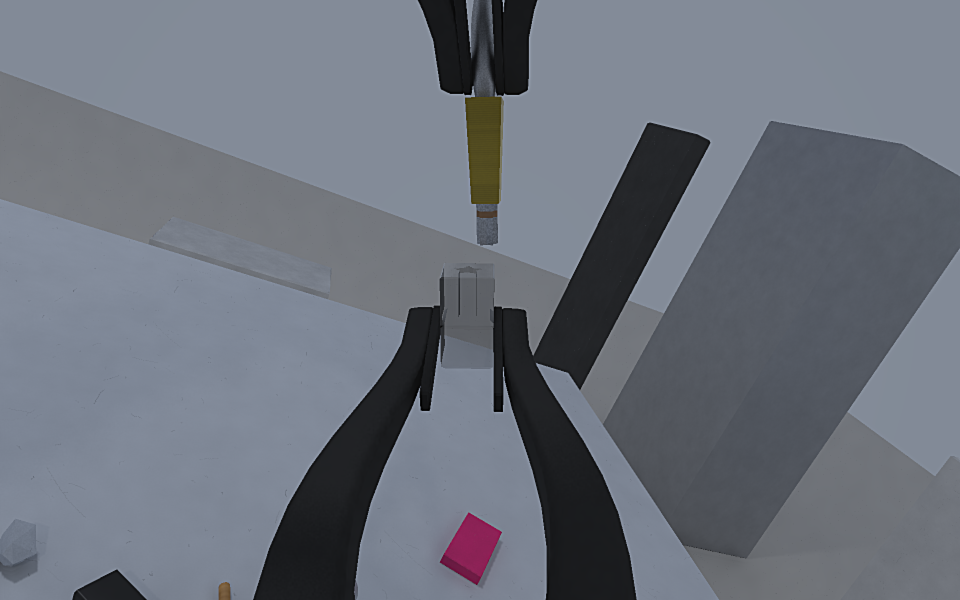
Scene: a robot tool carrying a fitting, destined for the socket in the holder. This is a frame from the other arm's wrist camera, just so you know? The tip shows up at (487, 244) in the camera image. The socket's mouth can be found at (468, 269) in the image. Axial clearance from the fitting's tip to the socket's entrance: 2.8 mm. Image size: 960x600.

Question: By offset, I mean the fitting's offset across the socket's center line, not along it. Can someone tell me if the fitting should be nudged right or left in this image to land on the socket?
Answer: It should be nudged left.
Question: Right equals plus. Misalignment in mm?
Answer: 6 mm
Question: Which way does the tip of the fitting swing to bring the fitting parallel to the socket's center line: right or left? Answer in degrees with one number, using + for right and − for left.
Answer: -1.4
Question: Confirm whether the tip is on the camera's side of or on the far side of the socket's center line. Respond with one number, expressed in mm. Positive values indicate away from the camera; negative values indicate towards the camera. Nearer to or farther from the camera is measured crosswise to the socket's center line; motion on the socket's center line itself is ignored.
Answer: +19
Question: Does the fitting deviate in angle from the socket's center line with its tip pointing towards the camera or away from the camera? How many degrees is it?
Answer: 5.4° towards
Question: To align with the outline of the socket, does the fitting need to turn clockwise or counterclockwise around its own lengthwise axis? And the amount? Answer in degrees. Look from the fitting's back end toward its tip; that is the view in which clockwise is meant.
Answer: 3.7° counterclockwise
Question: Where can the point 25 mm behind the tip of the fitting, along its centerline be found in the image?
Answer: (485, 160)
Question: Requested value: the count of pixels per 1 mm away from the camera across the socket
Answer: 1.0
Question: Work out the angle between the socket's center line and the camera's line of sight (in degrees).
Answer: 73.9
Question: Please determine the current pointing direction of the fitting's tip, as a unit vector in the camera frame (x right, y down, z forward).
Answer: [0.02, 0.97, 0.23]
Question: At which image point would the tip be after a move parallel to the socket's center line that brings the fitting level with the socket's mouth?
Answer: (487, 253)
